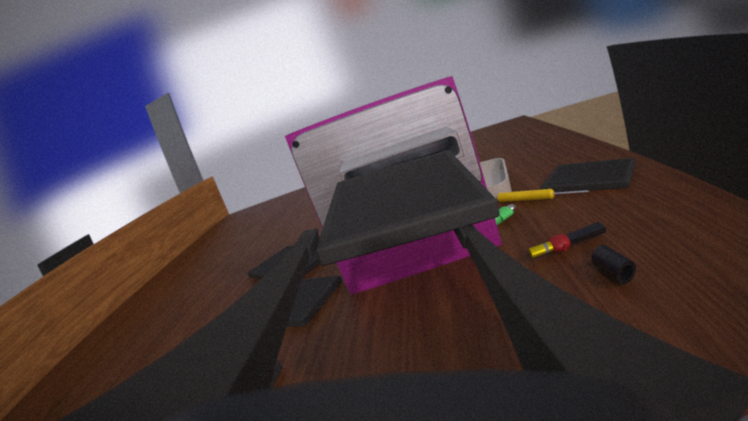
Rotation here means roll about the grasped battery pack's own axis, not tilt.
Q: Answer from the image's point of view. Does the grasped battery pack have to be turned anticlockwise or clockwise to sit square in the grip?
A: Clockwise
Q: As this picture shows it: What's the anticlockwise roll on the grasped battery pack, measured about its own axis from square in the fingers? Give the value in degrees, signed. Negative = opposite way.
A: 12
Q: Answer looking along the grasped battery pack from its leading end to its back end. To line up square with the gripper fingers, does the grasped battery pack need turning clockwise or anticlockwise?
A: Anticlockwise
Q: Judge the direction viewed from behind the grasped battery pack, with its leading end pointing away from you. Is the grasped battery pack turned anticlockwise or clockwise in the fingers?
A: Anticlockwise
